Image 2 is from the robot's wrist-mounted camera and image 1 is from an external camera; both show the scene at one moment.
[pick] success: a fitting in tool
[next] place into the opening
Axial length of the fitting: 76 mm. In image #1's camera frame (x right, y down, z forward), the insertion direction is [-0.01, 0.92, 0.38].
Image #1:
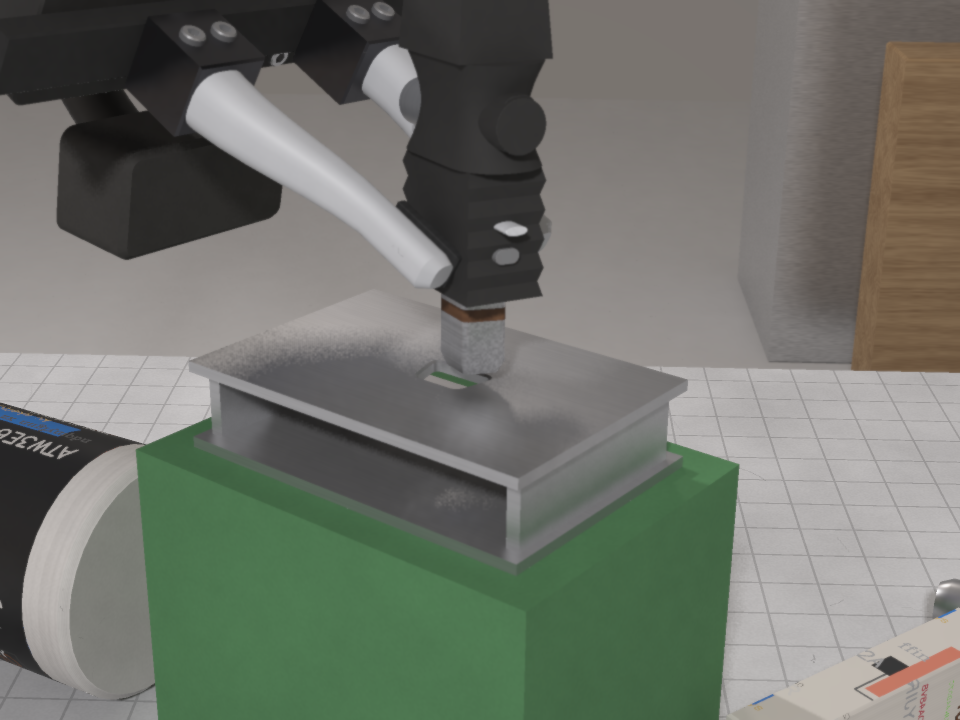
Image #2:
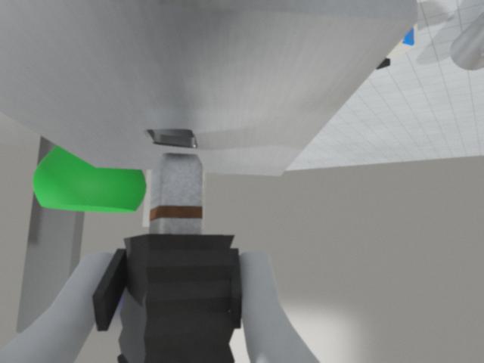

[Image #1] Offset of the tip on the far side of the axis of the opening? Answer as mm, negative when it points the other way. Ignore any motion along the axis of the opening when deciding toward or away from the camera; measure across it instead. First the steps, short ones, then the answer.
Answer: Image #1: tip at (469, 365), opening at (450, 375)
Image #2: tip at (175, 158), opening at (171, 138)
Let g be the gap along the axis, d the offset away from image #1's camera, and s the offset to the right in image #1
s ≈ 4.0 mm
In image #1 it looks 1.9 mm out along the axis: 0.92 g + 0.39 d = 1.9
In image #2 it looks 1.1 mm across the axis (right is positive): 0.68 d + 0.73 s = 1.1
Solving: g = 3.2 mm, d = -2.7 mm
Final answer: -2.7
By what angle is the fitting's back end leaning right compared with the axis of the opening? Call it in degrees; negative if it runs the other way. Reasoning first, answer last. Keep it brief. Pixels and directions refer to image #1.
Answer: Tip at (469, 365)
50 mm back along its center line: (473, 115)
If it were straight, that would be at (471, 118)
The difference has a component of 1.8 px right
At about 5.34 px/mm, that's 1.8 / 5.34 = 0.3 mm
Its back end leans asin(0.3 / 50) = 0° that way
Final answer: 0
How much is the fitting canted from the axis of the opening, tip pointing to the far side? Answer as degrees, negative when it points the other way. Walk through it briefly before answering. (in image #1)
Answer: Tip at (469, 365)
50 mm back along its center line: (473, 115)
If it were straight, that would be at (471, 118)
The difference has a component of 3.1 px to the far side
At about 1.26 px/mm, that's 3.1 / 1.26 = 2.5 mm
Its back end leans asin(2.5 / 50) = 3° that way, so its tip points to the near side
Final answer: -3
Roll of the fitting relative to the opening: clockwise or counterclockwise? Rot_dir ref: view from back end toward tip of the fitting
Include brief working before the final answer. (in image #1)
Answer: Across its tip, its midline runs from (454, 368) to (485, 363)
Matched to the opening, that would run from (459, 370) to (480, 361)
So it's rolled about 23° clockwise
Final answer: Clockwise
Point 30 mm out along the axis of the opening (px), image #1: (450, 232)
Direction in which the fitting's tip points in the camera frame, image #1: [-0.02, 0.94, 0.33]
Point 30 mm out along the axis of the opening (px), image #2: (161, 286)
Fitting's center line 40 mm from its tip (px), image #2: (170, 351)
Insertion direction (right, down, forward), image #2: [0.04, -0.99, 0.16]
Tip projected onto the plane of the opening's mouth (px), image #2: (176, 144)
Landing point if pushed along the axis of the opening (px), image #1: (469, 380)
